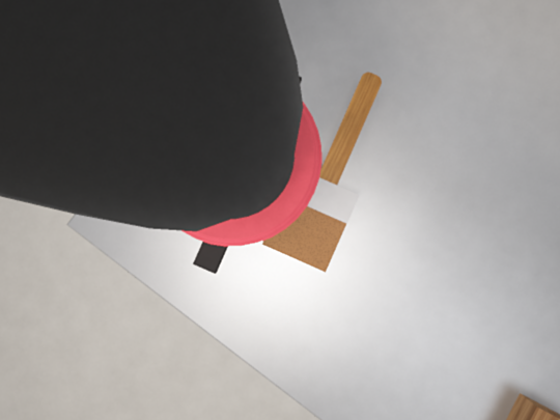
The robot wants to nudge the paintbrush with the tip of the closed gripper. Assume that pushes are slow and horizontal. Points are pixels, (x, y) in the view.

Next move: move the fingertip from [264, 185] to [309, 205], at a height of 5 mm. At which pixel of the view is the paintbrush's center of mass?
[324, 188]

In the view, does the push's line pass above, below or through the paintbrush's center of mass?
Below it

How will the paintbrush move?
It slides, and turns counterclockwise by about 15° (seen from above).
